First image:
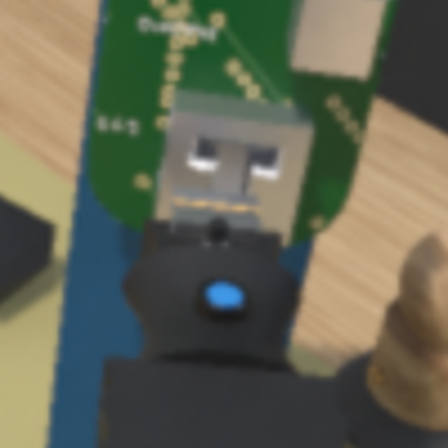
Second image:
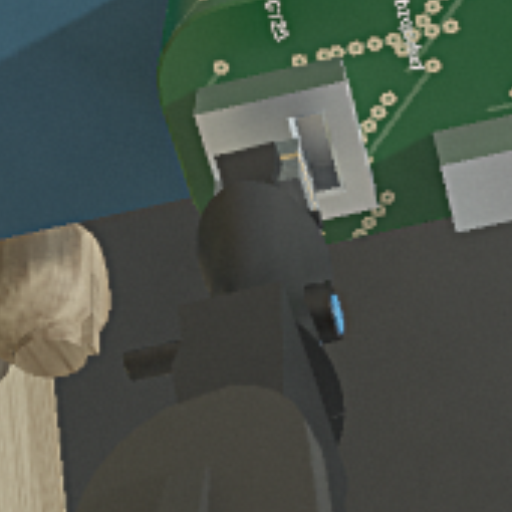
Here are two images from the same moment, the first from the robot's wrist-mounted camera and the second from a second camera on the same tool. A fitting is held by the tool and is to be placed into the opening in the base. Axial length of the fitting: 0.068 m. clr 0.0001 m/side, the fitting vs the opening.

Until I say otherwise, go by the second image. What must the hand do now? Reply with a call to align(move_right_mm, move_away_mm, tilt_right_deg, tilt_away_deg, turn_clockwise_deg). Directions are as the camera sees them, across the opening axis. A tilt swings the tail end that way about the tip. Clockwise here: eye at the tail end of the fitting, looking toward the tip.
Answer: align(2.8, 2.2, 0, 0, 1)
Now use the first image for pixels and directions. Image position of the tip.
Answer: [209, 225]
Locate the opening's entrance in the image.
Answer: [232, 181]
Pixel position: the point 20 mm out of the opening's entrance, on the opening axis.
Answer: [238, 266]
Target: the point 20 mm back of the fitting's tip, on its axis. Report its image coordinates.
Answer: [213, 318]
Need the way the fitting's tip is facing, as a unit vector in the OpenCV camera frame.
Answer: [-0.04, -0.38, 0.93]
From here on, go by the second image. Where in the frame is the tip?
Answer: [264, 184]
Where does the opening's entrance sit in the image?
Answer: [287, 162]
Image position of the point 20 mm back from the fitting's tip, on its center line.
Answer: [265, 294]
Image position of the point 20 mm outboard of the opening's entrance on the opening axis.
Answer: [291, 263]
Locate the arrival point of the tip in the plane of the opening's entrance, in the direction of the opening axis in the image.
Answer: [264, 147]
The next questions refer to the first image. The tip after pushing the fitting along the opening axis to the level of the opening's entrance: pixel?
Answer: [208, 193]
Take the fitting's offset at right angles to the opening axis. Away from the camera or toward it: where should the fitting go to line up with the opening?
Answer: Toward it
